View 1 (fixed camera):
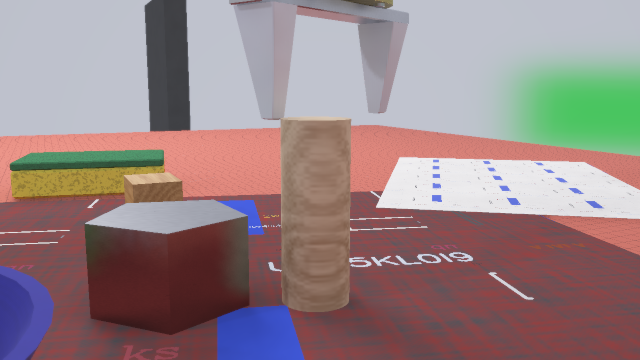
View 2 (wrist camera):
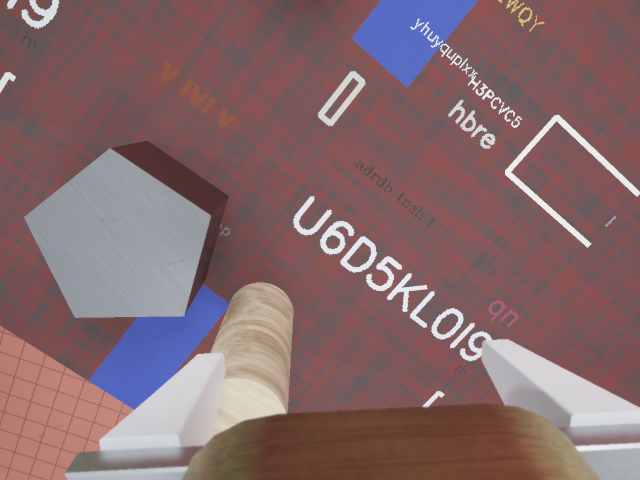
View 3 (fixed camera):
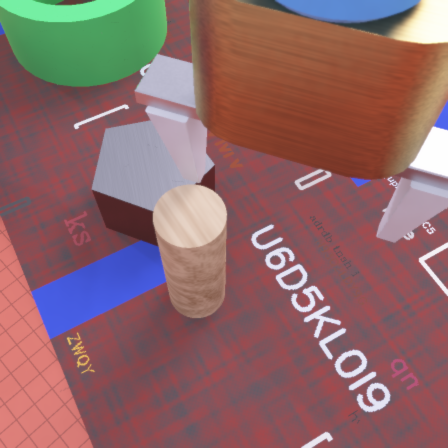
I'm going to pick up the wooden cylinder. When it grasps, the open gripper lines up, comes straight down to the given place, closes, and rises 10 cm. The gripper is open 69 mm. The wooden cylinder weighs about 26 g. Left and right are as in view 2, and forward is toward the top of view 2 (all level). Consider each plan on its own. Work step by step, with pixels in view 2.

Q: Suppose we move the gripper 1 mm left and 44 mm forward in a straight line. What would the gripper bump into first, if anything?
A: Path of the gripper's tip: (353, 356) to (352, 192)
Height above the table: 72 mm to 72 mm
Nothing is in the way.
Answer: Nothing

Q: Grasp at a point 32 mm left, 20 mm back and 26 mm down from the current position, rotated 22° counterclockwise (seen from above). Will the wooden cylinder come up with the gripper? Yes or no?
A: Open fingertips: (155, 411) and (345, 333)
Their height above the table: 47 mm
Way in: clear.
The fingers overlap it by 27 mm from their tips.
Width at the pads: 27 mm
Once gripped, the pads press on it head-on.
Weight: about 26 g
Center of mass: (251, 356), 1 mm horizontally from the middle of where it's gripped
The pads can hold that.
Answer: Yes

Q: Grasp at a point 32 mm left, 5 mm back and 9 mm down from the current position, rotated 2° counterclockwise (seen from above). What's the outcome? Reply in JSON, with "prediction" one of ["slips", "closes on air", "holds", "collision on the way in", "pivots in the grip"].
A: Open fingertips: (116, 367) and (357, 349)
Their height above the table: 64 mm
Way in: clear.
The fingers overlap it by 9 mm from their tips.
They meet a corner or a slope.
That's too steep for friction to hold.
Answer: {"prediction": "slips"}

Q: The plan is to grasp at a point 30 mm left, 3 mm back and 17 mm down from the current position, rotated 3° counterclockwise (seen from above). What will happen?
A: Open fingertips: (132, 348) and (361, 328)
Their height above the table: 56 mm
Way in: clear.
The fingers overlap it by 17 mm from their tips.
They meet a corner or a slope.
That's too steep for friction to hold.
Answer: It slips out as the fingers close.

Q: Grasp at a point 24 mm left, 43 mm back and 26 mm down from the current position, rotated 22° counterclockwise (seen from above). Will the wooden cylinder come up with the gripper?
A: Open fingertips: (184, 467) and (367, 394)
Their height above the table: 46 mm
Way in: clear.
Between the pads: nothing. They close 8 mm to the side of it.
Answer: No

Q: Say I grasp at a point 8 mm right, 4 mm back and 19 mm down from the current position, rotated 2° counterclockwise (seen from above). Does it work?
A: Open fingertips: (262, 347) and (485, 330)
Their height above the table: 54 mm
Way in: a finger hits the wooden cylinder at (255, 390).
Answer: No.

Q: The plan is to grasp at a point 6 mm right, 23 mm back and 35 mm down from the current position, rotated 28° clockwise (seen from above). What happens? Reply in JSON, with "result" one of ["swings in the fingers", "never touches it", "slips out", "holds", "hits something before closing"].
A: Open fingertips: (270, 325) and (444, 400)
Their height above the table: 37 mm
Way in: a finger hits the wooden cylinder at (240, 383).
Answer: {"result": "hits something before closing"}
